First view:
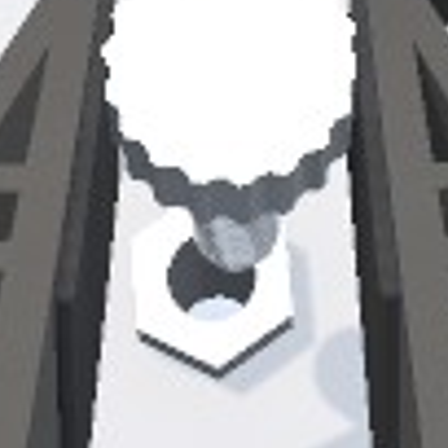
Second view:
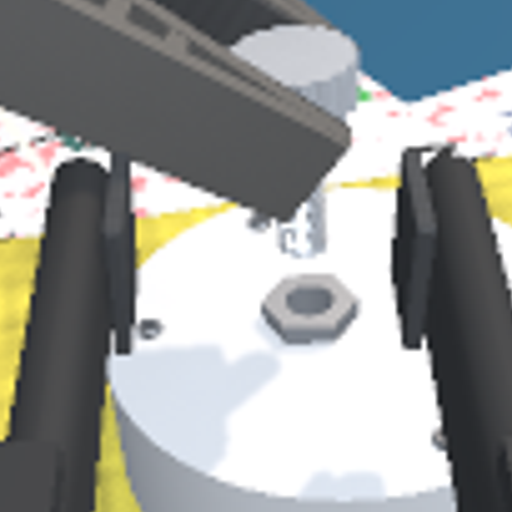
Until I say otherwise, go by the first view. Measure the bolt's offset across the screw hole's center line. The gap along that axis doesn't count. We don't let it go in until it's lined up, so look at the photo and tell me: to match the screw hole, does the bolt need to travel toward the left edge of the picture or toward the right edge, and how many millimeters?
Toward the left edge, 3 mm
